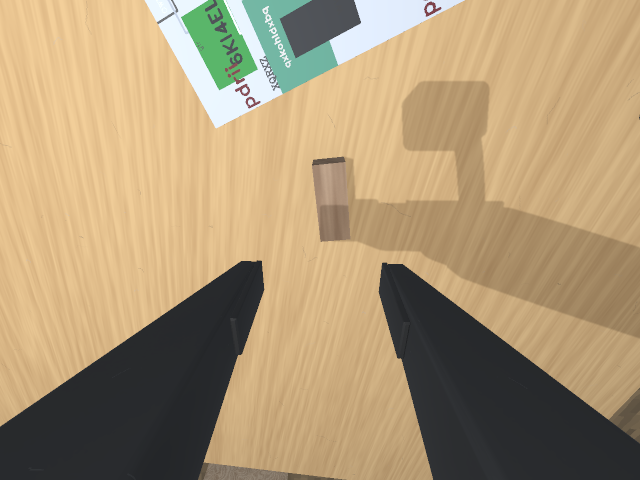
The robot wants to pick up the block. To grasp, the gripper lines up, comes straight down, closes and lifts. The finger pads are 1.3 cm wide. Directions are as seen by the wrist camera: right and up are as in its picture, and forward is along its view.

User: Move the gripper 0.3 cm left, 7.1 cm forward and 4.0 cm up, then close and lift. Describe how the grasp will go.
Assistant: The fingers miss it, and close on air.
